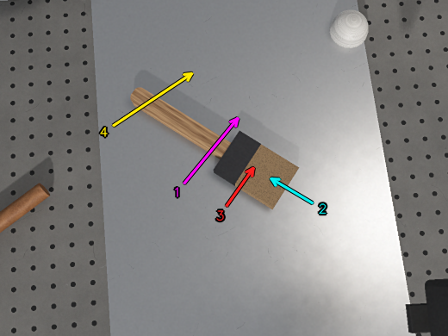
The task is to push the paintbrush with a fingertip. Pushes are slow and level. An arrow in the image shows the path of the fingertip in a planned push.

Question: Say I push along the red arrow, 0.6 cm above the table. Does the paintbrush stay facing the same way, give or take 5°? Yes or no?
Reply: No
